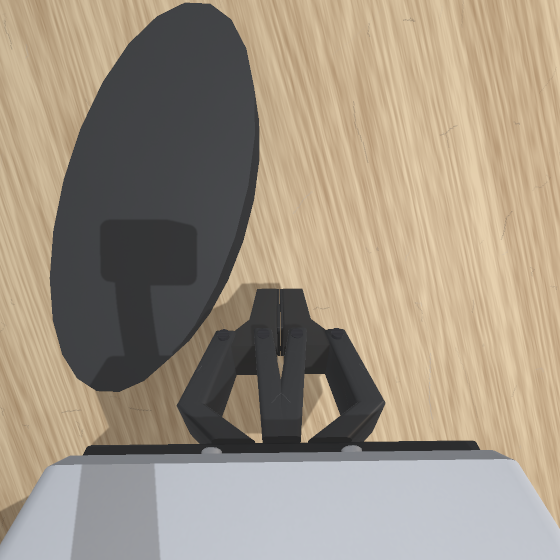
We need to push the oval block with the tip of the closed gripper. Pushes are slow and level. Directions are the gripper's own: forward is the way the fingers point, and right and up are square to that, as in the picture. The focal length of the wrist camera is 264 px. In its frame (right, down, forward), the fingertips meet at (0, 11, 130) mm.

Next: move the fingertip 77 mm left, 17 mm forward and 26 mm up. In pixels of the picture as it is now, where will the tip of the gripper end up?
(119, 240)

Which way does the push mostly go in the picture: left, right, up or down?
left

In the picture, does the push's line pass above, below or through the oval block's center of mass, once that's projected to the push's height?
Below it

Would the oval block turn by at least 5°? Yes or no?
Yes
